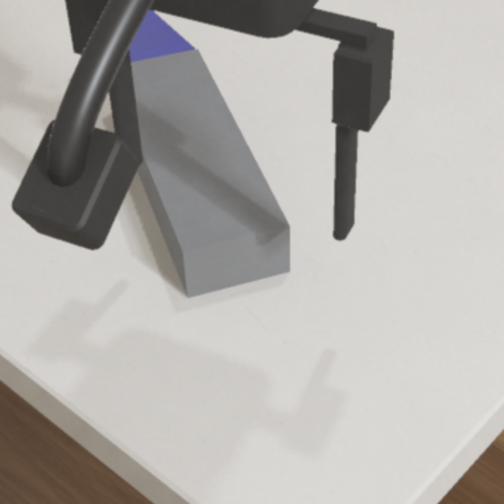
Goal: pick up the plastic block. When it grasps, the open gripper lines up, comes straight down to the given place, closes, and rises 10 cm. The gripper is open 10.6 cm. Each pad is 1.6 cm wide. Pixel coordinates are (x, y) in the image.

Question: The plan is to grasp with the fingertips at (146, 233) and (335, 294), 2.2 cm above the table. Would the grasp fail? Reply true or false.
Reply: true
